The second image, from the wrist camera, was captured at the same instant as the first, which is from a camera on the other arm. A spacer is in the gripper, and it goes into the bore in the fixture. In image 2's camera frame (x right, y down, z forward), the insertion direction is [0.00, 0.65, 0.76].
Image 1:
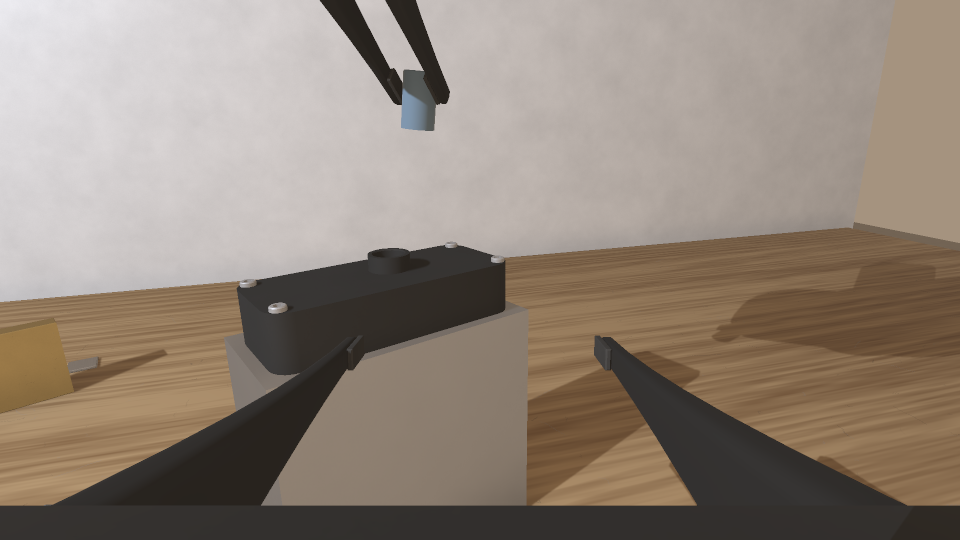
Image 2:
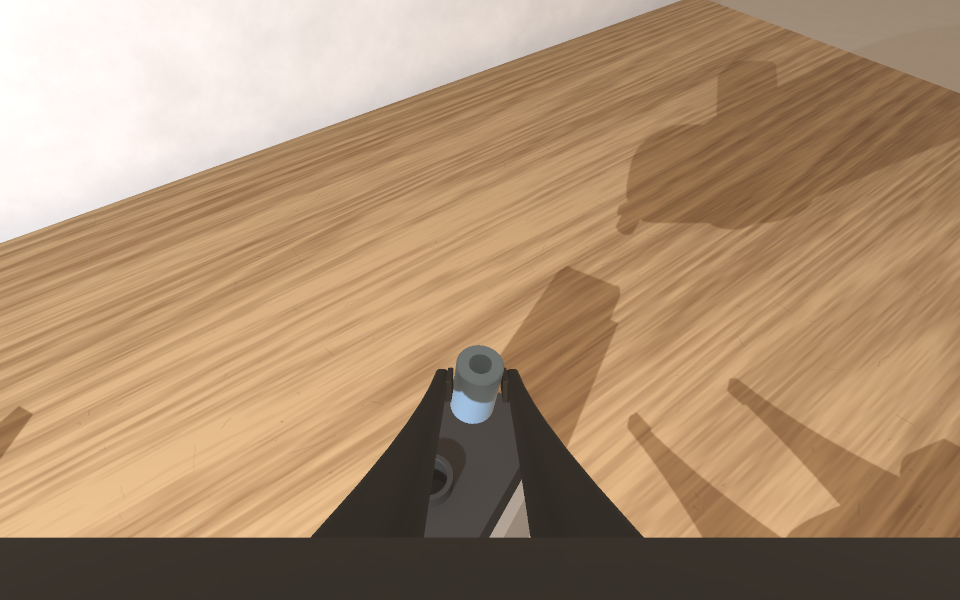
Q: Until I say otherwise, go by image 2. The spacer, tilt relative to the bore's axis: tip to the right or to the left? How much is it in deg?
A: left, 7°
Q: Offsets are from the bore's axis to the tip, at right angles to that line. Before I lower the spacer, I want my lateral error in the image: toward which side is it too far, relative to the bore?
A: The right.
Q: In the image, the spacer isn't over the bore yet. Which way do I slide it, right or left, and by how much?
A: Left, 17.6 mm
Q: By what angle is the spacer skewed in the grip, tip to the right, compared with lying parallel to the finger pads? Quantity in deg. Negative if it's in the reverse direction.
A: -7
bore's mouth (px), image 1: (388,253)
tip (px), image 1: (417,128)
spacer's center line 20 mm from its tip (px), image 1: (420,78)
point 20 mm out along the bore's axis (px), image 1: (385,210)
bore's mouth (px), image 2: (429,476)
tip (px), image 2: (472,404)
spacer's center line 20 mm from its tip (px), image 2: (479,369)
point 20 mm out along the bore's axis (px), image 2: (425,454)
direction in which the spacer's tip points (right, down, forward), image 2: [-0.11, 0.65, 0.75]
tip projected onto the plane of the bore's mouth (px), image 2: (473,474)
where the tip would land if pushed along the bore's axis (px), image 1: (423,255)
